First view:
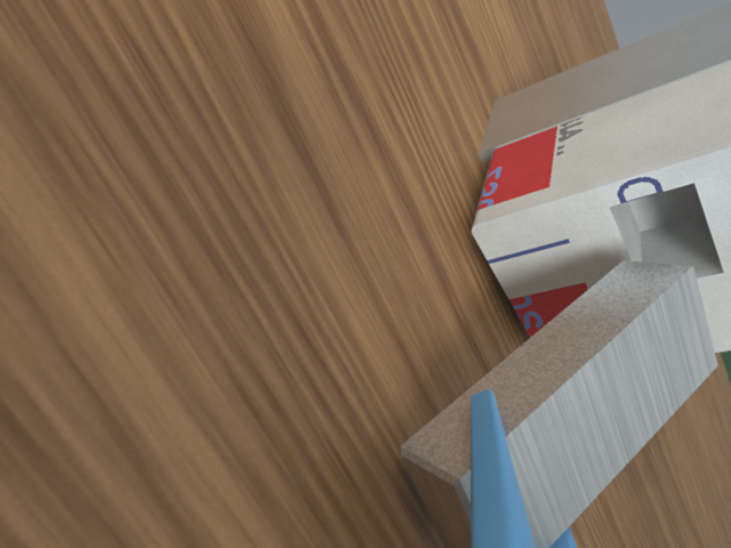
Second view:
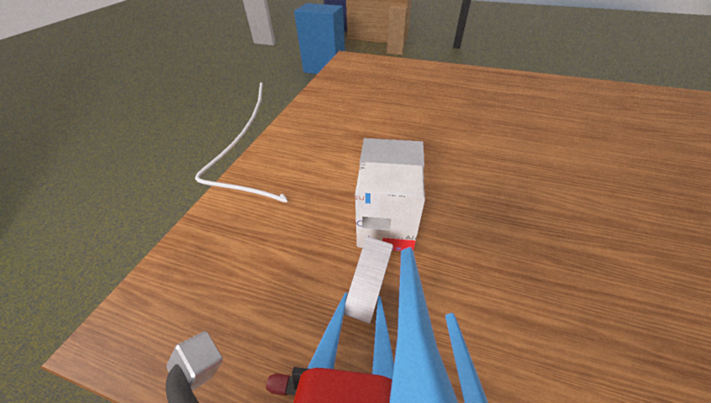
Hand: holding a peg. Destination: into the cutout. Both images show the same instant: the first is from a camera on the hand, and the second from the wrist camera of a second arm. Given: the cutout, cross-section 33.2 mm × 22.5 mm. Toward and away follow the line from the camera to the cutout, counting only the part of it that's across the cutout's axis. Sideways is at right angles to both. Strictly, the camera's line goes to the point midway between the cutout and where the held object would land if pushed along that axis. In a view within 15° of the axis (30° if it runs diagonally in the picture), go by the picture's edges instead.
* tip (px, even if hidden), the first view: (671, 309)
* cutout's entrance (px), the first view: (667, 240)
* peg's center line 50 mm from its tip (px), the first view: (556, 419)
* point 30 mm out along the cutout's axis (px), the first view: (674, 309)
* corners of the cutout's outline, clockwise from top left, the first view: (609, 207), (694, 182), (724, 272), (643, 289)
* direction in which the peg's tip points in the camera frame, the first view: [0.76, -0.49, 0.42]
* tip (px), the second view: (380, 241)
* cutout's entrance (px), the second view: (376, 223)
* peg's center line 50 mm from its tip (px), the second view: (366, 284)
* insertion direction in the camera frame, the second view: [0.11, -0.74, 0.67]
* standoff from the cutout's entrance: 23.2 mm
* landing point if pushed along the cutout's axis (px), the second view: (381, 224)
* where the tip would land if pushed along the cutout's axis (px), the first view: (666, 257)

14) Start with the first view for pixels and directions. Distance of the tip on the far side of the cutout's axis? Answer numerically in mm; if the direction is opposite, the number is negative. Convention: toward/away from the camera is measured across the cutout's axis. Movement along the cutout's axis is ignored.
6.2

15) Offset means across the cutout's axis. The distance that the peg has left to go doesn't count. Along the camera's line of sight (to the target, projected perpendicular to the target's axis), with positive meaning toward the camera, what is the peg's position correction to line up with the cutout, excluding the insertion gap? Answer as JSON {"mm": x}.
{"mm": 6.2}

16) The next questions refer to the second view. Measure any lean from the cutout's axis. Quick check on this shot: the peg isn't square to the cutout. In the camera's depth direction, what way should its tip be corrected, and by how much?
Away from the camera, 31°

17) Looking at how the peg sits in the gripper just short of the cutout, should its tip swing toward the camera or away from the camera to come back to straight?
Its tip should swing 31° away from the camera.

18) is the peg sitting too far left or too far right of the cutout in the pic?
too far right
